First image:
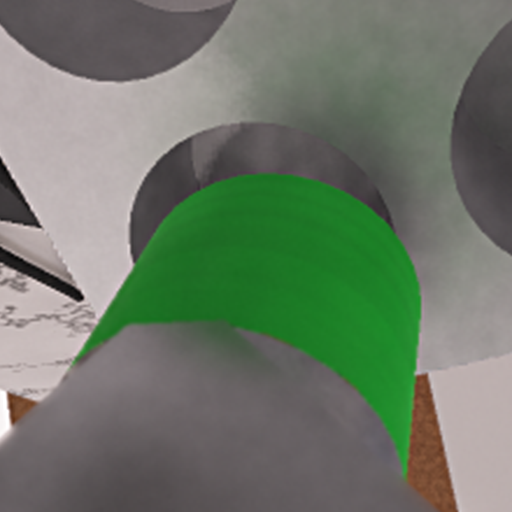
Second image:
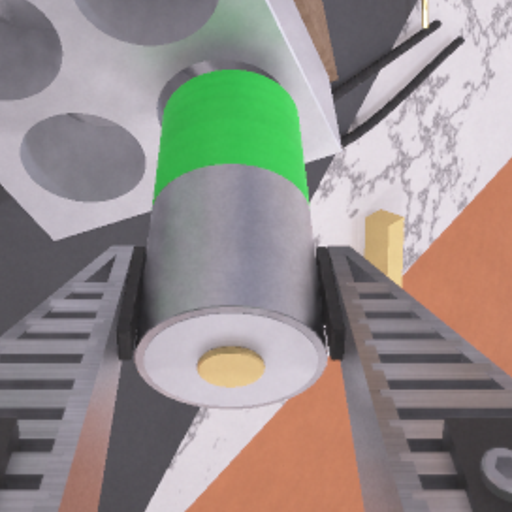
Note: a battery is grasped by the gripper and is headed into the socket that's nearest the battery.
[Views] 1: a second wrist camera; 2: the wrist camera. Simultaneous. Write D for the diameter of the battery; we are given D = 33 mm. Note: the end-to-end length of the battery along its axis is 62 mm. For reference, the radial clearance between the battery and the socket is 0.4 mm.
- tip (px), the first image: (275, 303)
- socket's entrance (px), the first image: (257, 254)
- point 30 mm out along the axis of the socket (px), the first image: (197, 399)
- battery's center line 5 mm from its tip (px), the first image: (267, 326)
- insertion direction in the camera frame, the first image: [0.28, -0.58, 0.76]
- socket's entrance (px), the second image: (223, 112)
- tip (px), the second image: (230, 122)
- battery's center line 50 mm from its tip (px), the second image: (230, 306)
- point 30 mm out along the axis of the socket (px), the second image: (221, 202)
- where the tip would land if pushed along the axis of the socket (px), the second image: (230, 101)
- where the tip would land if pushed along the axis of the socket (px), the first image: (287, 271)

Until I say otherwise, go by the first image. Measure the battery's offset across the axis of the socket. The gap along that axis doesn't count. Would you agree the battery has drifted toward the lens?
No

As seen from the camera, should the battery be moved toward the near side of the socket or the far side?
near

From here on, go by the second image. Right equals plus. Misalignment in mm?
2.0 mm

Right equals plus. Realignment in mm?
-2.0 mm
